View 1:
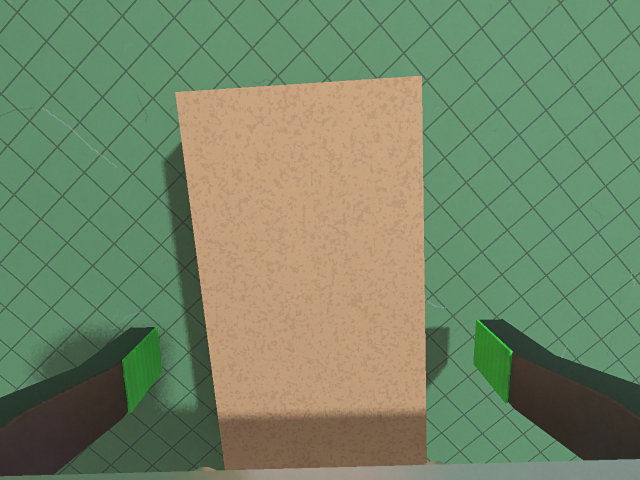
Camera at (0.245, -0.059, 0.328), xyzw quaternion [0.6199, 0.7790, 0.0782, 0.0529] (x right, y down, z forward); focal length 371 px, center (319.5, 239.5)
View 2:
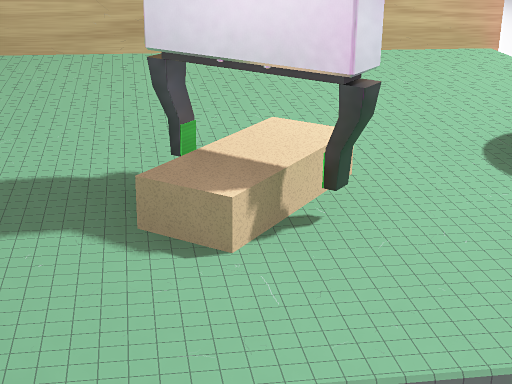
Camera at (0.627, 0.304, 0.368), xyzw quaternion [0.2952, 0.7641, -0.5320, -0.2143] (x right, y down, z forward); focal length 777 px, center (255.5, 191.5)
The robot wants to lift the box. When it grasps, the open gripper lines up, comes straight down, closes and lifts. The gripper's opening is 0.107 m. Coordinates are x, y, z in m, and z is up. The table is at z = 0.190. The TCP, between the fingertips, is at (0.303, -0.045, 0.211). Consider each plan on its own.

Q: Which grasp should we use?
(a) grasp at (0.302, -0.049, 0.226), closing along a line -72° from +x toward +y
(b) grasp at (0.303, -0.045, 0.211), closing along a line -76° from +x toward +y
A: (b)

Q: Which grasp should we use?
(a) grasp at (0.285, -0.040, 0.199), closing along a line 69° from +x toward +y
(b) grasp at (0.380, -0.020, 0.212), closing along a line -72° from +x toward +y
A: (b)

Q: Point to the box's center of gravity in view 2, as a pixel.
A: (255, 174)

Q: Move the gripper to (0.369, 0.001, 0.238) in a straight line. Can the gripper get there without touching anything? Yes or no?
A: Yes

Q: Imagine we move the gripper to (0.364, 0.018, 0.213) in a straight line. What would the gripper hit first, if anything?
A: The box

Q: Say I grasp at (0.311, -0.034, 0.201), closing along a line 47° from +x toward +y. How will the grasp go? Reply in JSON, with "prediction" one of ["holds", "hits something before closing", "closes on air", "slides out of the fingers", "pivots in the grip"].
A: {"prediction": "hits something before closing"}

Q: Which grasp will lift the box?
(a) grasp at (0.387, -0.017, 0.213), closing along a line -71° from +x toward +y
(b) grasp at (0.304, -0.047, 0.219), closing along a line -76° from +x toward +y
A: (b)

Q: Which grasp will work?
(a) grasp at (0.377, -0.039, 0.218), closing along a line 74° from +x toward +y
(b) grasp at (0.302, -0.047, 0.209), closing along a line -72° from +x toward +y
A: (b)

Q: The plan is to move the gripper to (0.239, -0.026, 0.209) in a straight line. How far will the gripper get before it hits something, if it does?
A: About 0.037 m

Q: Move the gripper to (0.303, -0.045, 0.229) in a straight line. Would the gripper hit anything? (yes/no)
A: no
